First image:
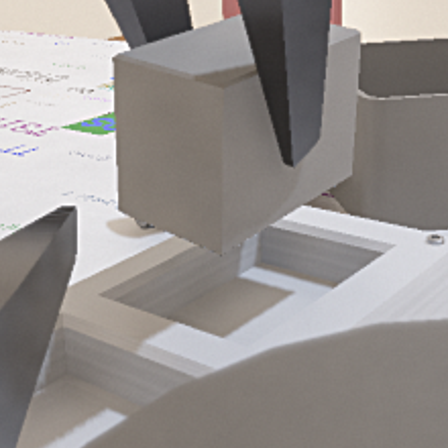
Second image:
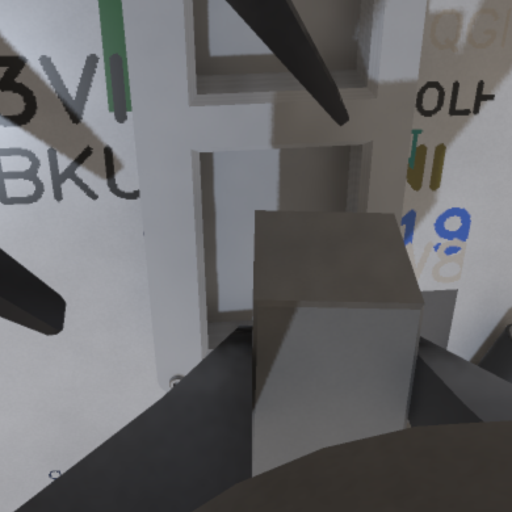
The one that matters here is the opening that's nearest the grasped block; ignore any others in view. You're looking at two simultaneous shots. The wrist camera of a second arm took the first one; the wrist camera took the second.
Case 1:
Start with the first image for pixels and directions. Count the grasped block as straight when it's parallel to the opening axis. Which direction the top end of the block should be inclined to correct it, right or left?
It should be inclined to the left.

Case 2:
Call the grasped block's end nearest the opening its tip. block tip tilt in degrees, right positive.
-3

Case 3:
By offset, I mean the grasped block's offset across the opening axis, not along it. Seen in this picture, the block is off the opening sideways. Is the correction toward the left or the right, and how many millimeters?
Toward the right, 3 mm

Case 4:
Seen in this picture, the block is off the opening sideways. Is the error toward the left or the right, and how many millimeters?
Toward the left, 3 mm

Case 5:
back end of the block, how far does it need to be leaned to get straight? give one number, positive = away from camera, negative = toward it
+8°

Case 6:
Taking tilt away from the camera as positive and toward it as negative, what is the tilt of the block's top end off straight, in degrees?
-8°

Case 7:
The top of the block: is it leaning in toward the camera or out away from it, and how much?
In toward the camera, 8 degrees

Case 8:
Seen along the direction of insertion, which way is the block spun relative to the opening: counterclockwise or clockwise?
It's spun clockwise.

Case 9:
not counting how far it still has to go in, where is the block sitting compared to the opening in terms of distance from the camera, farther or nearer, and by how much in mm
farther, 7 mm

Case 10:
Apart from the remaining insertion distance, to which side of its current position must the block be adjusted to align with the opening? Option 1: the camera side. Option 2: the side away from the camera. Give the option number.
1
